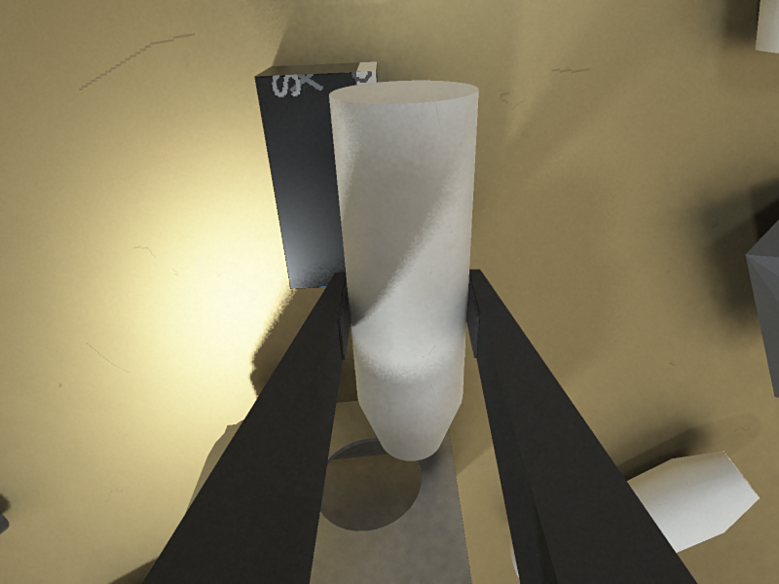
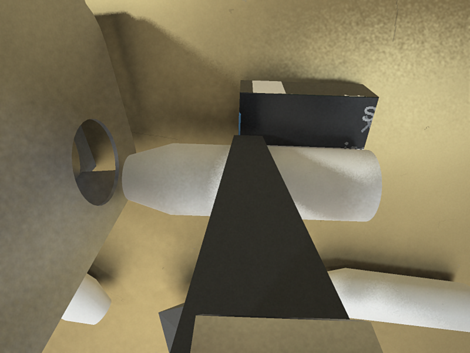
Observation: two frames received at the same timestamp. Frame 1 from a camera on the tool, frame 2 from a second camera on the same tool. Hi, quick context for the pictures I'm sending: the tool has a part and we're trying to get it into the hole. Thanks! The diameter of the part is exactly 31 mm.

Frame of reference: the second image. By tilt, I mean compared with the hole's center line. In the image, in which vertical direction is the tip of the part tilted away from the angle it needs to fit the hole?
Up
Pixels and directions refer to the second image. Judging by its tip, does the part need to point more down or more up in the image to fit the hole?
down
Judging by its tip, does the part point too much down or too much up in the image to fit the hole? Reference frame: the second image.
up
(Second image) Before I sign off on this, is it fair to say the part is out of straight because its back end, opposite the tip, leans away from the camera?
Yes
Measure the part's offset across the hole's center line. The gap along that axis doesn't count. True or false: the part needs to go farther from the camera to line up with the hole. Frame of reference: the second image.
False
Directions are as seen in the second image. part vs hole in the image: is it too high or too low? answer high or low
low
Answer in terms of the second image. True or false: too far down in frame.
True
